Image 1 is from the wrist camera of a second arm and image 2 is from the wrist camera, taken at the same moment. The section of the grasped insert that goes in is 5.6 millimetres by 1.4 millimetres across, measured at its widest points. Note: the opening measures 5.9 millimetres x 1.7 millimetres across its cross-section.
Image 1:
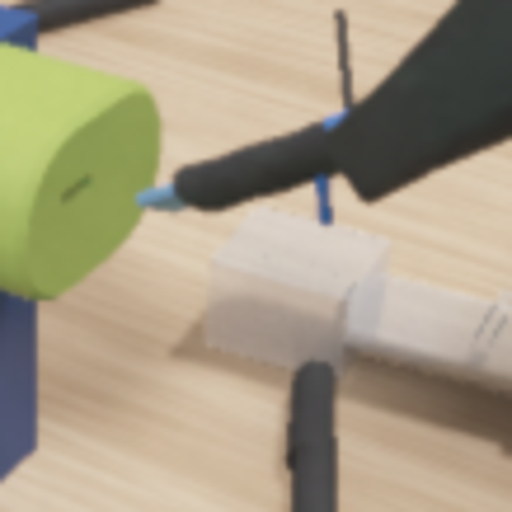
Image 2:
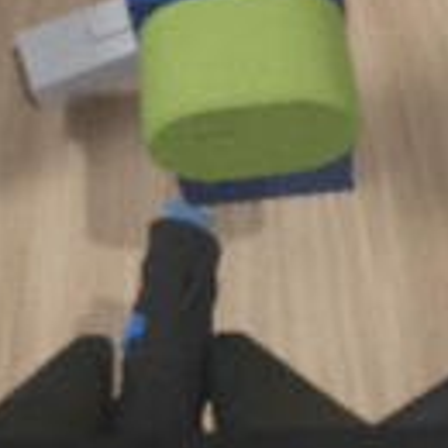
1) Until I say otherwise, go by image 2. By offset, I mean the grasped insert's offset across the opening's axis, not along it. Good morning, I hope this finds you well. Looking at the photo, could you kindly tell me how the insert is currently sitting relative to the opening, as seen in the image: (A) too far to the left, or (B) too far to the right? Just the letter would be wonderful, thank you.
A

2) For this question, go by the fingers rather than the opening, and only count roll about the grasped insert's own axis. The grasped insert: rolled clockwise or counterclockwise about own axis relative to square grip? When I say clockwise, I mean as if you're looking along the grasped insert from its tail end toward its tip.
clockwise

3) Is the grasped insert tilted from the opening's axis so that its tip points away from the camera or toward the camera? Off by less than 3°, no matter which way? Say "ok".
away

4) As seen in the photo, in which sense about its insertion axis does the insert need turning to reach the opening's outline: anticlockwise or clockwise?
anticlockwise

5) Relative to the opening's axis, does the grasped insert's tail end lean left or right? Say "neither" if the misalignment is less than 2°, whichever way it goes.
left

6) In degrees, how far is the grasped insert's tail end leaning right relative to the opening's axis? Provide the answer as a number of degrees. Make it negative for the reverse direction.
-5.9

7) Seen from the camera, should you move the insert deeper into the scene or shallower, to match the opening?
Deeper
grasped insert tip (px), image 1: [157, 203]
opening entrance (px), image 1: [76, 191]
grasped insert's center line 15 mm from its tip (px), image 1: [283, 163]
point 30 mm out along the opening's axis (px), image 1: [355, 280]
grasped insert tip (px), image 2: [189, 210]
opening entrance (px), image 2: [219, 137]
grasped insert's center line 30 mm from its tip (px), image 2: [163, 390]
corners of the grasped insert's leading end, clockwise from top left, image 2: [169, 196], [214, 215], [209, 225], [164, 206]
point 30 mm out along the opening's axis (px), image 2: [241, 388]
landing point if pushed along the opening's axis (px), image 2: [183, 125]
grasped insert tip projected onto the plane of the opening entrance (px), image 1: [55, 171]

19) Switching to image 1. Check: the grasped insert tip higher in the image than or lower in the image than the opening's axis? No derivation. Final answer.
higher

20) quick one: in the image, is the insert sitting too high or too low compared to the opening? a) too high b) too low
a

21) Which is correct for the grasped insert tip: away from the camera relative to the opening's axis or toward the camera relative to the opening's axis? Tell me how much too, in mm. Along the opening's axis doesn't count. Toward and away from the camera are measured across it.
toward, 5.4 mm

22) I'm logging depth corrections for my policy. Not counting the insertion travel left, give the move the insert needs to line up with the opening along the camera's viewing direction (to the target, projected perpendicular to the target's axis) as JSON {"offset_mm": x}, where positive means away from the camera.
{"offset_mm": 5.4}

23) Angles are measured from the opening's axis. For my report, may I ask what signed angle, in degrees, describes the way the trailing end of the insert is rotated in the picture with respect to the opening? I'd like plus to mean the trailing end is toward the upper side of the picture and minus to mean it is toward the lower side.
+25.2°
